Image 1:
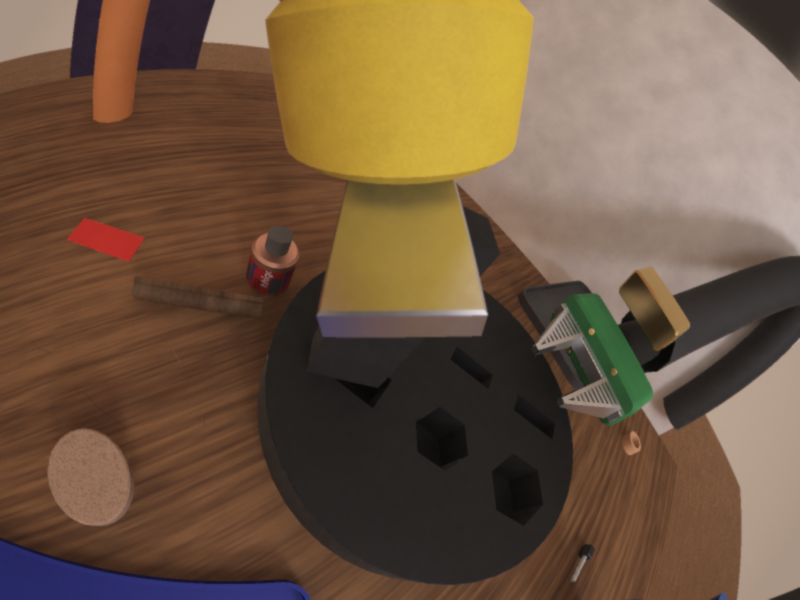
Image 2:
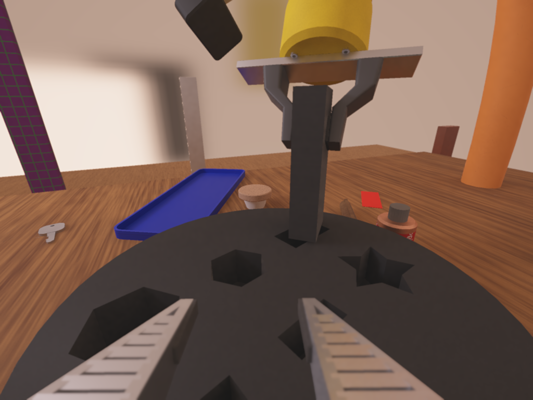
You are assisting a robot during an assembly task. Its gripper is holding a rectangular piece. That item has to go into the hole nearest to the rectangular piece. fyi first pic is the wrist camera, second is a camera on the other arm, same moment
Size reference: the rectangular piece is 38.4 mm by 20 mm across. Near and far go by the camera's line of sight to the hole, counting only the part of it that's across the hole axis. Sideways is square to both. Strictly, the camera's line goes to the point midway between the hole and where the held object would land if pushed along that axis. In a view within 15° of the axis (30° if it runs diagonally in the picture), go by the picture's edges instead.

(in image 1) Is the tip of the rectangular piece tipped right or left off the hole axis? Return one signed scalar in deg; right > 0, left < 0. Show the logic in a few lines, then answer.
Tip at [344, 363]
20 mm back along its center line: [357, 344]
If it were straight, that would be at [358, 344]
The difference has a component of 1.2 px left
At about 2.08 px/mm, that's 1.2 / 2.08 = 0.6 mm
Its tail end leans asin(0.6 / 20) = 2° that way, so its tip points right
Final answer: 2
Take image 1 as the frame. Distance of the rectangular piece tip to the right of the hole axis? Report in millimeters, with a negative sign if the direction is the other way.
-5.4
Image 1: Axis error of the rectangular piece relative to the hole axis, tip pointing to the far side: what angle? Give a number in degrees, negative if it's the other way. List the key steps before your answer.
If it were straight, the rectangular piece would be seen about 34° from end-on
It's seen about 33° from end-on
Its tail end leans 34 - 33 = 1° to the near side, so its tip points to the far side
Final answer: 1
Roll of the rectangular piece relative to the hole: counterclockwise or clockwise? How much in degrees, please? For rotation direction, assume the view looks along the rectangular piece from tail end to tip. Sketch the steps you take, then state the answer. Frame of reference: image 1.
Across its tip, its midline runs from [309, 354] to [378, 371]
Matched to the hole, that would run from [316, 341] to [373, 385]
So it's rolled about 29° counterclockwise
Final answer: Counterclockwise, 29°
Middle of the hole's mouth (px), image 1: [352, 370]
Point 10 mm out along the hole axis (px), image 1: [359, 361]
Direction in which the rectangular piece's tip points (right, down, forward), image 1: [-0.43, 0.60, 0.68]
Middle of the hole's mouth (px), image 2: [302, 232]
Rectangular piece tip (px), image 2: [306, 229]
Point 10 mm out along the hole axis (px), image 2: [303, 221]
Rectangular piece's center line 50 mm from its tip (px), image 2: [310, 166]
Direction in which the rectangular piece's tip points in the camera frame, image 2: [0.01, 0.94, 0.34]
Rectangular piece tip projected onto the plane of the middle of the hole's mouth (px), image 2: [306, 230]
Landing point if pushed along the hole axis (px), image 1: [344, 364]
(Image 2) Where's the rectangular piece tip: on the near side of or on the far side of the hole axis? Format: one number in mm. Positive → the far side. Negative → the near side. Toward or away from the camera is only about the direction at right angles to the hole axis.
4.5
